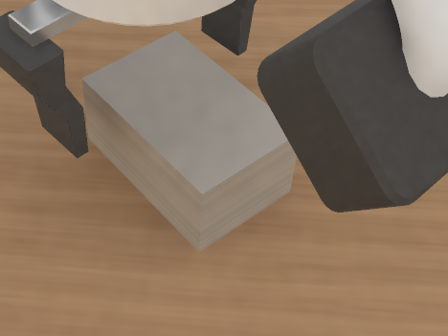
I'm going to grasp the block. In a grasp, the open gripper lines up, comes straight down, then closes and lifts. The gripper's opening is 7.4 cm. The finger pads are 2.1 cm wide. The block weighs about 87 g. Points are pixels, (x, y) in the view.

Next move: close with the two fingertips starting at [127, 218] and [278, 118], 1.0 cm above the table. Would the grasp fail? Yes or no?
No
